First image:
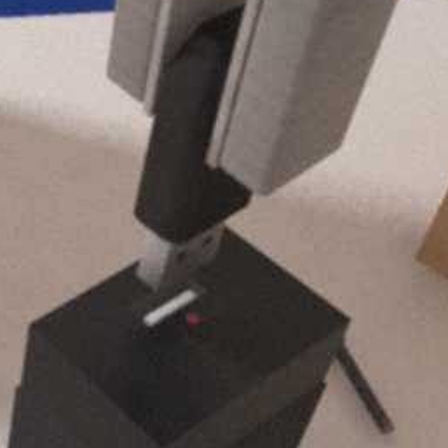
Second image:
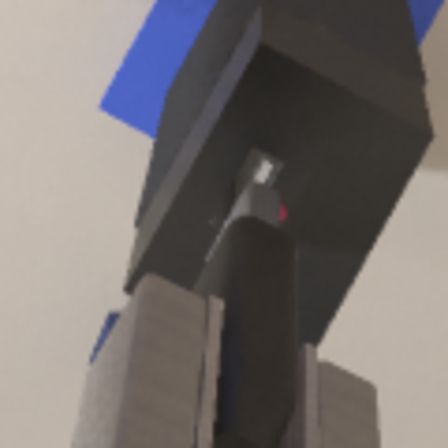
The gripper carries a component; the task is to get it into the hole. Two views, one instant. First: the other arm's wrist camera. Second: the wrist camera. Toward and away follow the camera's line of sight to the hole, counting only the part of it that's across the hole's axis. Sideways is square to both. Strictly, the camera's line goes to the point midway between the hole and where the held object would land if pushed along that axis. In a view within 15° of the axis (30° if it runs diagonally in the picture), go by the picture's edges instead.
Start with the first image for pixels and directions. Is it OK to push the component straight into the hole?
Yes. It's lined up and straight, so slide it straight in.
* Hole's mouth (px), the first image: [167, 299]
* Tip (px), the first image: [175, 267]
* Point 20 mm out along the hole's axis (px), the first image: [193, 202]
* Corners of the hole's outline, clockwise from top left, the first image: [126, 307], [184, 272], [207, 291], [149, 326]
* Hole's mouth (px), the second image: [246, 193]
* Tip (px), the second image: [244, 223]
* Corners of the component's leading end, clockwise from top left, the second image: [250, 176], [280, 192], [237, 271], [207, 255]
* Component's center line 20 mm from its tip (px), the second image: [235, 327]
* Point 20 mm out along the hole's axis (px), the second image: [238, 286]
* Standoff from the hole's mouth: 0.0070 m
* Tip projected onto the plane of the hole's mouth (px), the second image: [246, 193]
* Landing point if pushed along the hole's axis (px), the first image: [167, 299]
